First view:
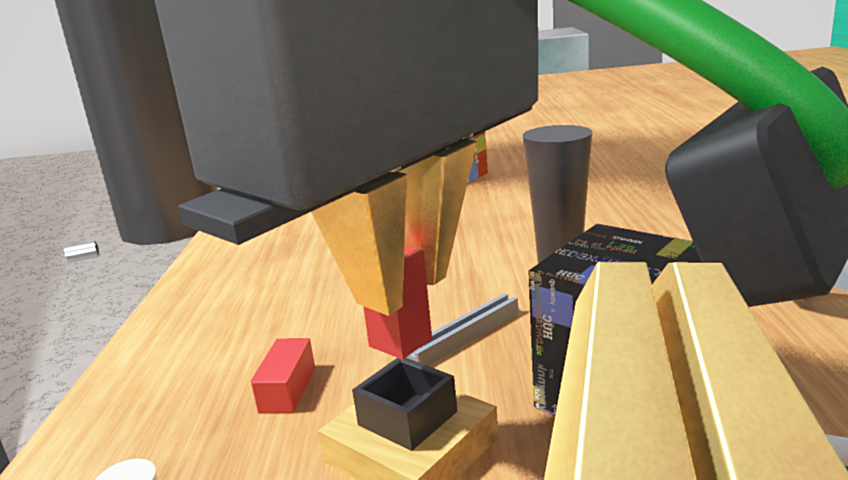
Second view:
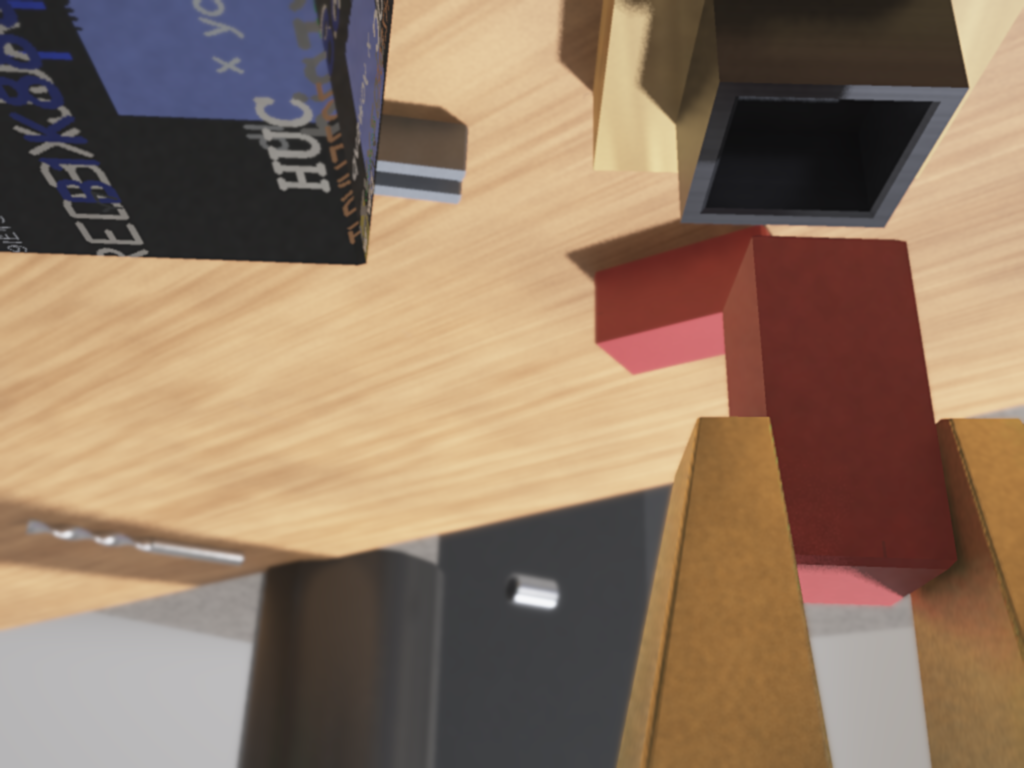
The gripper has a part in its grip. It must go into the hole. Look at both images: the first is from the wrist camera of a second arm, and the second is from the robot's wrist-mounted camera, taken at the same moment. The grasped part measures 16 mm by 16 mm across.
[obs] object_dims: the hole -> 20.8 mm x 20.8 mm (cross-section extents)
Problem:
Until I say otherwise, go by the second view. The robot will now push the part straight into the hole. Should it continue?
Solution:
Yes. It's lined up and straight, so slide it straight in.
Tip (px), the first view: (400, 344)
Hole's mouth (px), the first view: (403, 382)
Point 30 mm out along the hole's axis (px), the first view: (394, 308)
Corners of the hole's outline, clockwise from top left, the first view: (362, 388), (400, 360), (443, 376), (406, 406)
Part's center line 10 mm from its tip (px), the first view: (397, 319)
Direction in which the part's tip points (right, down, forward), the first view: [0.09, 0.92, 0.38]
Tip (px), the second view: (807, 273)
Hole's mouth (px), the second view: (810, 162)
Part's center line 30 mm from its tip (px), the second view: (835, 535)
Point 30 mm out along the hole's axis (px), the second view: (837, 396)
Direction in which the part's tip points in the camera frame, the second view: [0.03, -0.90, 0.42]
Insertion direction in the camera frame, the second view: [0.03, -0.91, 0.42]
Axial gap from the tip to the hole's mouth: 14.9 mm
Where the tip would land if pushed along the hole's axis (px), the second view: (795, 164)
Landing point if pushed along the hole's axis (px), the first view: (405, 379)
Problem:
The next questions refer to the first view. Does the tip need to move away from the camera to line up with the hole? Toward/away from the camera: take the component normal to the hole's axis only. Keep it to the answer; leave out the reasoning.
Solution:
No
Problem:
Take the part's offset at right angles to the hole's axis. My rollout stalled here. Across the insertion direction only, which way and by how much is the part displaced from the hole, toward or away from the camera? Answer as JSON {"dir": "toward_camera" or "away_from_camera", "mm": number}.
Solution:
{"dir": "away_from_camera", "mm": 1.4}
